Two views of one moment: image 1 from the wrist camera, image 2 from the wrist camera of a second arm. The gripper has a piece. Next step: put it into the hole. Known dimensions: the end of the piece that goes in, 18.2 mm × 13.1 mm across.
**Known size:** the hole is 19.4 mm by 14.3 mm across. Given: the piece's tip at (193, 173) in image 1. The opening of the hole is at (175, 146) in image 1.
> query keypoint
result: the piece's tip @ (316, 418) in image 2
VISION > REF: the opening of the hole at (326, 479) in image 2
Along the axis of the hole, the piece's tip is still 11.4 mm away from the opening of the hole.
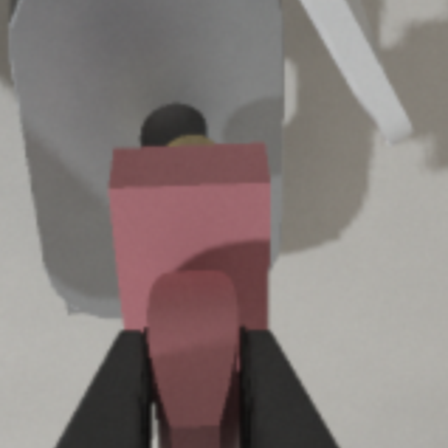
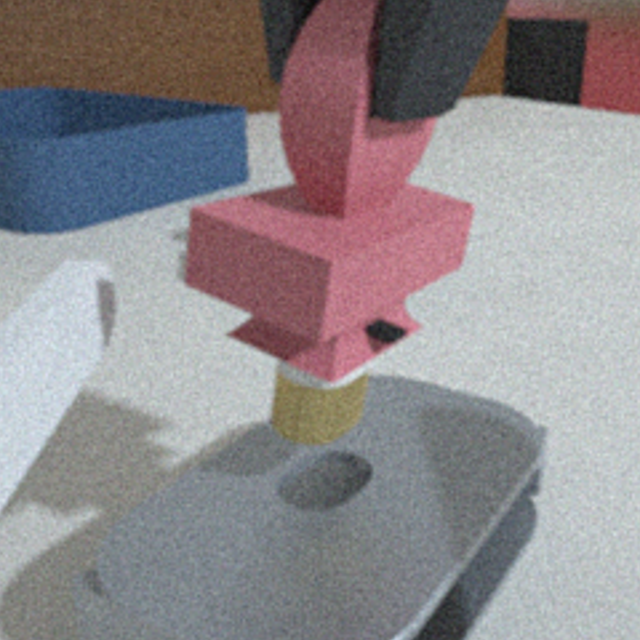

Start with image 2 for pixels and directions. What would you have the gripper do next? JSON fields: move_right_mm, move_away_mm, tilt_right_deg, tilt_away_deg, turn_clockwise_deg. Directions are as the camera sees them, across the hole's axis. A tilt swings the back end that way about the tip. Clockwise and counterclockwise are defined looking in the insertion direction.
{"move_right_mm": 1.4, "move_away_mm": -1.5, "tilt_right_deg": -8, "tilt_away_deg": 4, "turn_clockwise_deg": 0}

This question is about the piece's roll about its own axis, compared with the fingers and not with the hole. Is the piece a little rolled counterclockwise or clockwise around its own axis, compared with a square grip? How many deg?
2° counterclockwise
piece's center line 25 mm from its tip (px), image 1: (194, 248)
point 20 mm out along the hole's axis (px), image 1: (190, 194)
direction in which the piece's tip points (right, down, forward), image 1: [0.02, -0.58, 0.81]
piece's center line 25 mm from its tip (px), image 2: (336, 289)
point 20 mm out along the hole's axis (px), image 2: (324, 378)
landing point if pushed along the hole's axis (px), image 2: (317, 474)
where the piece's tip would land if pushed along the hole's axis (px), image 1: (184, 146)
